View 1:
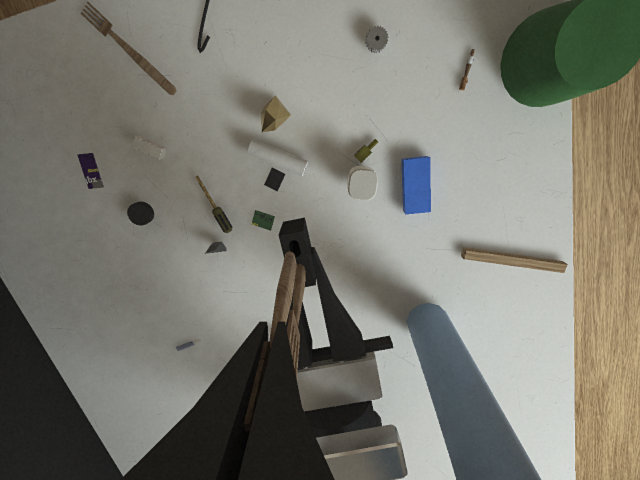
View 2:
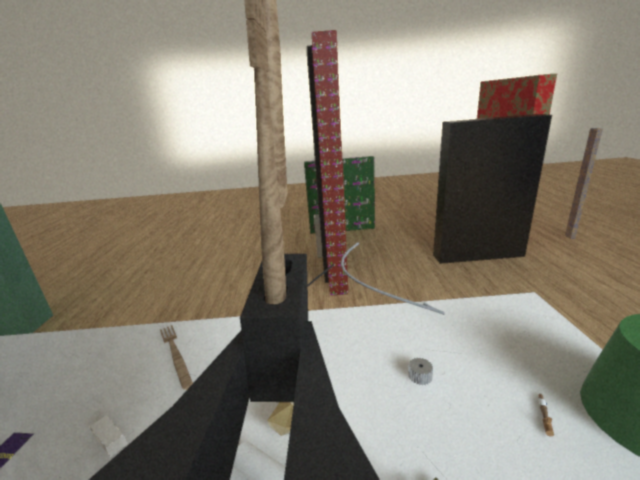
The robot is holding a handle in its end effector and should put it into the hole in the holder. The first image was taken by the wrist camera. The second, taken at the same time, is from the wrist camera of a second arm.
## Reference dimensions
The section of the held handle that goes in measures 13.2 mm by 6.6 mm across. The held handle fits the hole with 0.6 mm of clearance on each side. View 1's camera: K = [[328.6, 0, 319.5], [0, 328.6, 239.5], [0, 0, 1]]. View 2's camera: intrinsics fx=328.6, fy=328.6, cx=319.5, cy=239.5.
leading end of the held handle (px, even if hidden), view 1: (291, 258)
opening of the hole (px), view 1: (294, 248)
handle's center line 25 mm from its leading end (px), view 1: (288, 272)
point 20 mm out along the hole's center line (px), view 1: (293, 258)
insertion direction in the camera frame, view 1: [-0.01, -0.32, 0.95]
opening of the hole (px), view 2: (282, 266)
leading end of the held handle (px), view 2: (278, 205)
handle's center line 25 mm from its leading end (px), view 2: (275, 140)
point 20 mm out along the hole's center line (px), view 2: (279, 222)
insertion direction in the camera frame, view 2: [0.01, 0.92, 0.40]
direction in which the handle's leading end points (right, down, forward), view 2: [0.01, 0.92, 0.40]
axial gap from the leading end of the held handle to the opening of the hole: 26.5 mm
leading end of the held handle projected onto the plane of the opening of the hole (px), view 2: (282, 263)
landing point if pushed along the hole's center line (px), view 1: (293, 245)

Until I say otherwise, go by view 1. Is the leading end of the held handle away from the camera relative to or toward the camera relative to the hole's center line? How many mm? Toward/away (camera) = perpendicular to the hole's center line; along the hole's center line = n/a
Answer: 2.4 mm toward

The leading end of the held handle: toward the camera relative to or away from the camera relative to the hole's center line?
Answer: toward

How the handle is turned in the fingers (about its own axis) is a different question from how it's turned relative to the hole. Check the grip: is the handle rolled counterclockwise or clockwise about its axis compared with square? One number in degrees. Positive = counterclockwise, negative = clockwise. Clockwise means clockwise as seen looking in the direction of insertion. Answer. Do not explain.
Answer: 11.4

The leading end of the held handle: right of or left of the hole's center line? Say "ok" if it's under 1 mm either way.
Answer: left

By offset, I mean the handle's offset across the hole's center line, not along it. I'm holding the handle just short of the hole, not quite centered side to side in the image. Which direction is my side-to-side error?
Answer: Leftward.

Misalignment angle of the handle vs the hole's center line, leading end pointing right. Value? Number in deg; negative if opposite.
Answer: 0.0

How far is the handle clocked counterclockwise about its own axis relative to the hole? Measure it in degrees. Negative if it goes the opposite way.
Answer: 0.0

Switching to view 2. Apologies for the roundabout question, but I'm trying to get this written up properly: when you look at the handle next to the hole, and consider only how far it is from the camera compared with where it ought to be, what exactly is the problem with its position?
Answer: It's too far from the camera

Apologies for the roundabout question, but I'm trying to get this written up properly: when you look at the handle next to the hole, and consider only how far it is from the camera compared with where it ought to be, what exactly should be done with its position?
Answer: Move it closer to the camera
